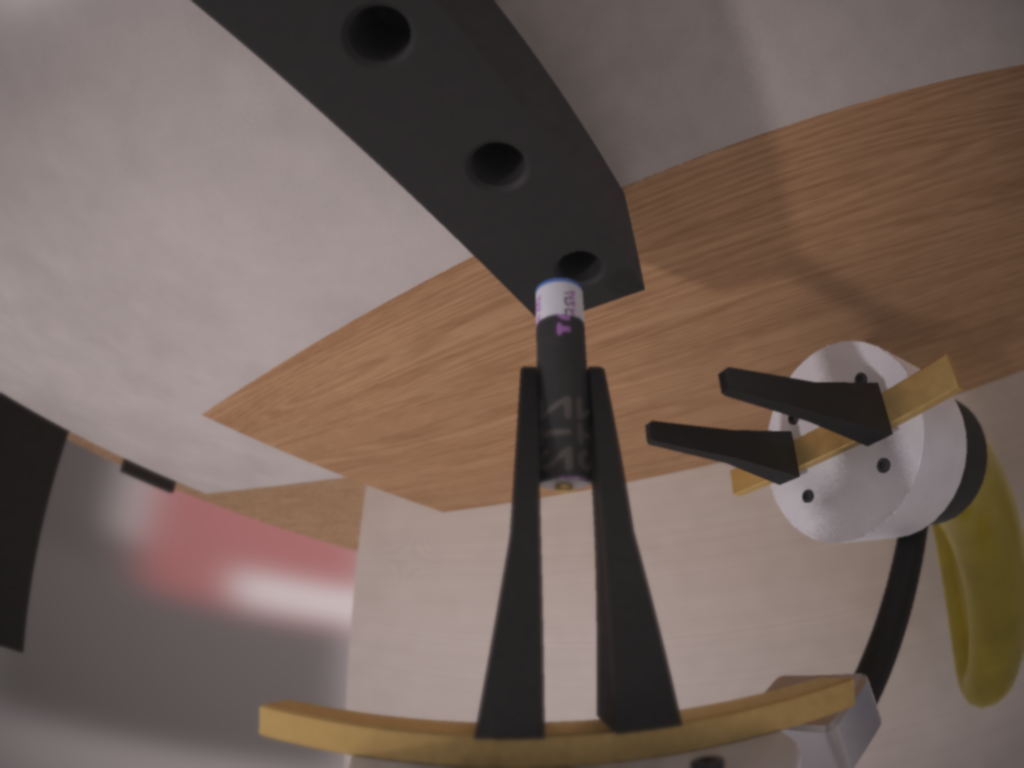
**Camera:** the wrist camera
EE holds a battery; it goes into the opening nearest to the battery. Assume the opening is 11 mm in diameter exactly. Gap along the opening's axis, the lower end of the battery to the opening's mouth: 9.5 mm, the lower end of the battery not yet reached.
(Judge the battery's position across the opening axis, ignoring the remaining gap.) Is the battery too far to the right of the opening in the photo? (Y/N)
N

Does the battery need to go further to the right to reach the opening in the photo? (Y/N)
Y

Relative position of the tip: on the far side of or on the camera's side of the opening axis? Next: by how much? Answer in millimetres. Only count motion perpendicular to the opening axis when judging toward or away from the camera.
camera's side, 4 mm

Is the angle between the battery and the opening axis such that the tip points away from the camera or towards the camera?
towards

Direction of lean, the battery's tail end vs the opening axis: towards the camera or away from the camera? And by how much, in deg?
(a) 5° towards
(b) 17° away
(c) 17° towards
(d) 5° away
d
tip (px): (559, 290)
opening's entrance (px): (579, 269)
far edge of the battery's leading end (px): (560, 303)
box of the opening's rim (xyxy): [557, 254, 602, 284]
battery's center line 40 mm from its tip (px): (563, 464)
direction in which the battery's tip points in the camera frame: [0.02, -0.91, 0.41]
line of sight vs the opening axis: 47°
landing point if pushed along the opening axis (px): (557, 261)
